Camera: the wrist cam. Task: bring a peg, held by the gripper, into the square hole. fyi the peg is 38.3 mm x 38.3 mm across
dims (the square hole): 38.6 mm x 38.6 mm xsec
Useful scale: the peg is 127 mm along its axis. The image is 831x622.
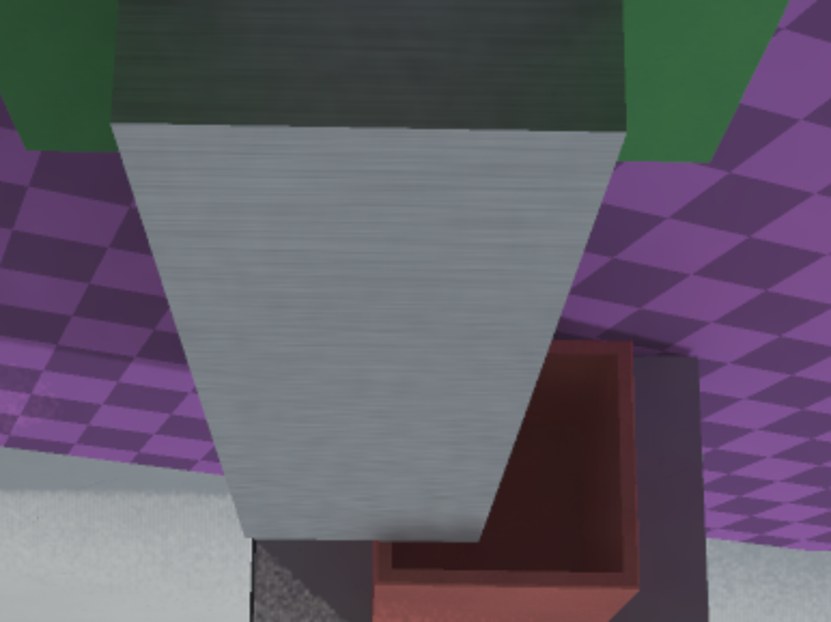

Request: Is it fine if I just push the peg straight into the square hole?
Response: Not yet. Shift the peg 24.6 mm to the right. Then push it straight in.
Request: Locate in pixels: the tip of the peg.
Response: x=363, y=429
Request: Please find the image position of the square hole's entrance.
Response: x=506, y=459
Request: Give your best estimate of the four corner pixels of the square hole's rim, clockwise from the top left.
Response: x=394, y=350, x=617, y=354, x=623, y=572, x=391, y=568
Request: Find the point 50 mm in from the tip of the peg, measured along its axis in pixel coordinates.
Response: x=365, y=308
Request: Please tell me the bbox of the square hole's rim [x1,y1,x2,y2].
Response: [391, 350, 623, 572]
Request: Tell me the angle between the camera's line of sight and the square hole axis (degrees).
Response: 18 degrees
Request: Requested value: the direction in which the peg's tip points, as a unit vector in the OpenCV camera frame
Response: [-0.01, 0.23, 0.97]
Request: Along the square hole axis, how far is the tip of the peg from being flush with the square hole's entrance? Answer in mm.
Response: 3.1 mm
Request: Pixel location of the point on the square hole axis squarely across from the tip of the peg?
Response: x=508, y=454
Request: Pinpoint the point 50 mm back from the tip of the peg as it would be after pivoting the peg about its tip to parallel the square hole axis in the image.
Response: x=365, y=308
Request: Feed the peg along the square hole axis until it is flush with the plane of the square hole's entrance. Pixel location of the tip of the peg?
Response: x=363, y=435
